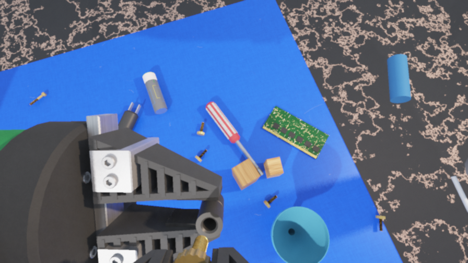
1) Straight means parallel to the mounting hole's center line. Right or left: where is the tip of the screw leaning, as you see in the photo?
right

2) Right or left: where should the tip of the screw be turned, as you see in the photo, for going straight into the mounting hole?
left

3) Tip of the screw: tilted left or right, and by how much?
Right by 3°

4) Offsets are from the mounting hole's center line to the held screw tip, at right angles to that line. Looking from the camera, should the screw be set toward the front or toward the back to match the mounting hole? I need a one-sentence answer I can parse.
It should be set toward the front.

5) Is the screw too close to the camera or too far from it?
Too far

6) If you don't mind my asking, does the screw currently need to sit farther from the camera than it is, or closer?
closer

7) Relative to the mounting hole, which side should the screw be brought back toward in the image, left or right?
Right

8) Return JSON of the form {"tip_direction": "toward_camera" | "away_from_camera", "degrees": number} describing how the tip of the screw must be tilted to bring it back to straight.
{"tip_direction": "toward_camera", "degrees": 6}

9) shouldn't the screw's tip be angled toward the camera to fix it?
yes
